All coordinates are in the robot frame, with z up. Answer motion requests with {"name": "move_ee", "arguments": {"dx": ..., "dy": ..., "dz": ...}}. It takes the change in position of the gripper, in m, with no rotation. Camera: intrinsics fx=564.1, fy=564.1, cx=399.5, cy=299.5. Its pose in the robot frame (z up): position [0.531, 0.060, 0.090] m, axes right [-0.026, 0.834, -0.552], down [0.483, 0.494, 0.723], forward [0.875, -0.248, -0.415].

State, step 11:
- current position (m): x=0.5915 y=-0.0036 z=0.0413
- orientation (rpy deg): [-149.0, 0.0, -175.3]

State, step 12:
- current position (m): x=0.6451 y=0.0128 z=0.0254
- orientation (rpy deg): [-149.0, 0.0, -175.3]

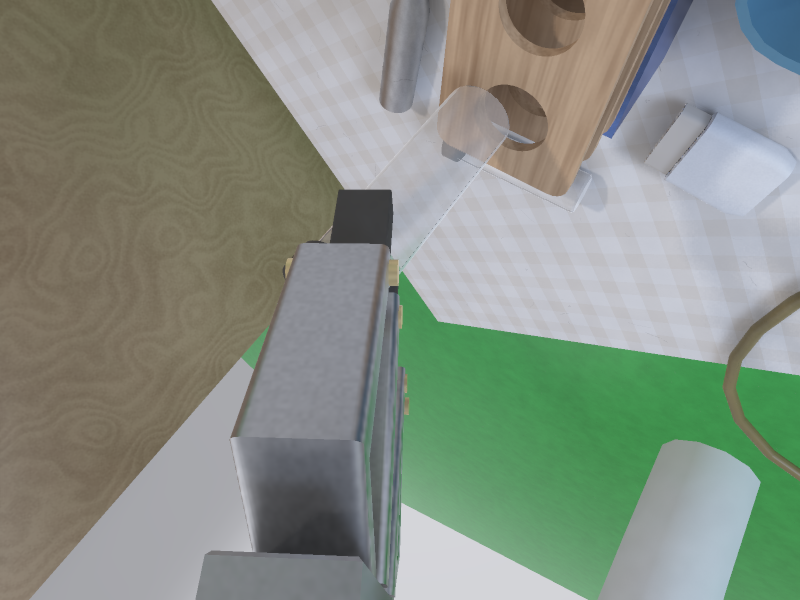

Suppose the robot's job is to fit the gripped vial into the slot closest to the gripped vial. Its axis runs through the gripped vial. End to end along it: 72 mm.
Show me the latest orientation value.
[-149.0, 0.0, -175.3]
